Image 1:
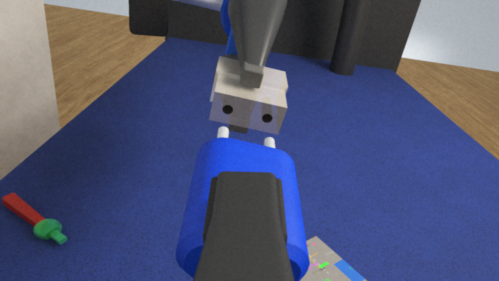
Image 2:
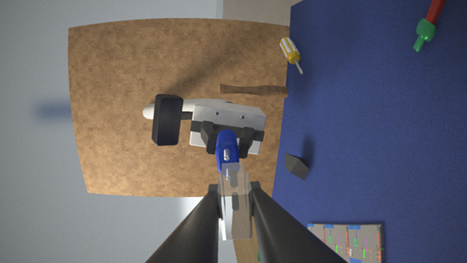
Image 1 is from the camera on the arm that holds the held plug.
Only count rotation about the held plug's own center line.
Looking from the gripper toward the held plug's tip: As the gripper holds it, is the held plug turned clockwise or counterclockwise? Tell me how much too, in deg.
14 degrees clockwise
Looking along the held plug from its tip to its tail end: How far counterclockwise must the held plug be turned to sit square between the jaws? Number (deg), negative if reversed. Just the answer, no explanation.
-14
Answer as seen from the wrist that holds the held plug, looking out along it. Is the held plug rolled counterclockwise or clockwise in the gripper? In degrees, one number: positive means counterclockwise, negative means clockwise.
-14
